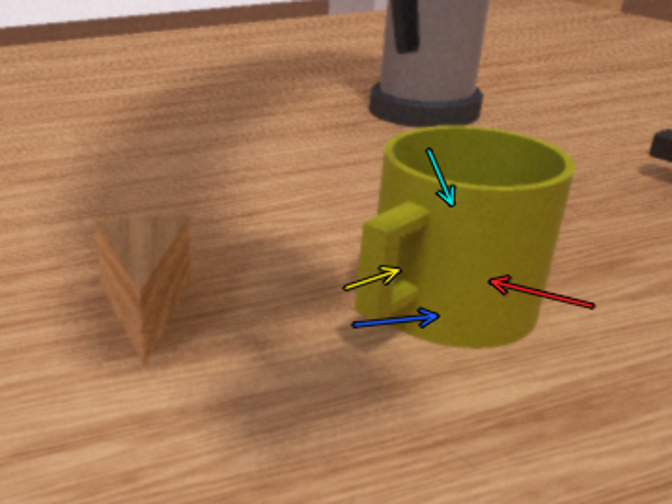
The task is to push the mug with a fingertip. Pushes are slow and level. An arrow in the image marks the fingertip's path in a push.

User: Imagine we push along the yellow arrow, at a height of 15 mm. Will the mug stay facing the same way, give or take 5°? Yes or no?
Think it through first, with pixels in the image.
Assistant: The push goes from [345, 288] to [397, 270].
In the image, it goes mostly right.
The center of mass is at [452, 247]. Projected to the push's height, it's at [447, 279].
The push's line passes above the center of mass.
Pushing right, above the center of mass, turns it clockwise.
Answer: No
